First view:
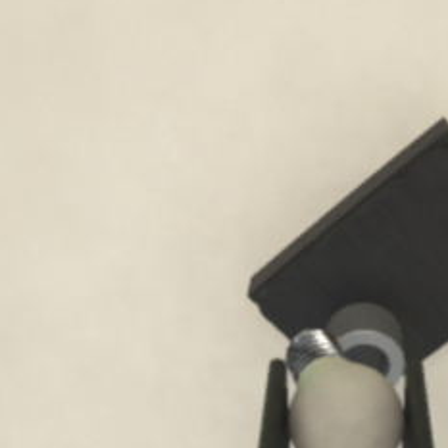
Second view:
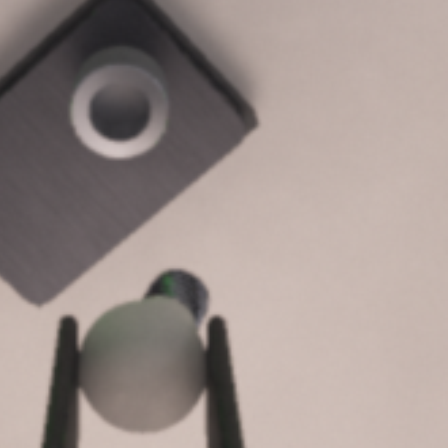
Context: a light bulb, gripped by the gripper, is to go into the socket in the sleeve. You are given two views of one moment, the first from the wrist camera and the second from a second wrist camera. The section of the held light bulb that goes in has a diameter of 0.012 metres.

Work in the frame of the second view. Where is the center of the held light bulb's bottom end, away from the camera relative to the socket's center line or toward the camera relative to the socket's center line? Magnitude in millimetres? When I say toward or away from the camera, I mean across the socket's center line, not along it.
away, 25 mm
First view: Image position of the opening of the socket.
[364, 365]
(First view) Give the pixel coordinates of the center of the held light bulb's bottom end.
[312, 352]
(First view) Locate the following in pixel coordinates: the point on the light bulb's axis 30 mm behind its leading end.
[352, 434]
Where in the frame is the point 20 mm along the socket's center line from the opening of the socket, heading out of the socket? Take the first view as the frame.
[365, 411]
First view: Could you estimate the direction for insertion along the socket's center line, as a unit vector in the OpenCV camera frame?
[0.00, -0.59, 0.81]
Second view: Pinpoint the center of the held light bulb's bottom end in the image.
[180, 295]
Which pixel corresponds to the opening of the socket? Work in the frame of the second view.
[119, 112]
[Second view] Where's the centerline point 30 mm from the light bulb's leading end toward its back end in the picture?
[134, 380]
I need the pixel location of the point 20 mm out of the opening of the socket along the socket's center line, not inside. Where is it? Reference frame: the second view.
[117, 145]
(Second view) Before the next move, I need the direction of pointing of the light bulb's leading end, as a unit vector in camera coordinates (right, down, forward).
[0.31, -0.32, 0.89]
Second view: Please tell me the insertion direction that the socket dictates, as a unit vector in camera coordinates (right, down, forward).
[0.03, -0.33, 0.94]
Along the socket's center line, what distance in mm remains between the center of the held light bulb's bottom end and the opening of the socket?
34 mm
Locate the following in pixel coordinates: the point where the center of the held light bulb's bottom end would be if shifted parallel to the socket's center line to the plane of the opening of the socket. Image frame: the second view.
[174, 221]
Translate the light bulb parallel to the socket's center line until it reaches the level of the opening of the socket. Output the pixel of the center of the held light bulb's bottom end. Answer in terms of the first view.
[316, 279]
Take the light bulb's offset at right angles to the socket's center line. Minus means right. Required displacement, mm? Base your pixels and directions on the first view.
-12 mm
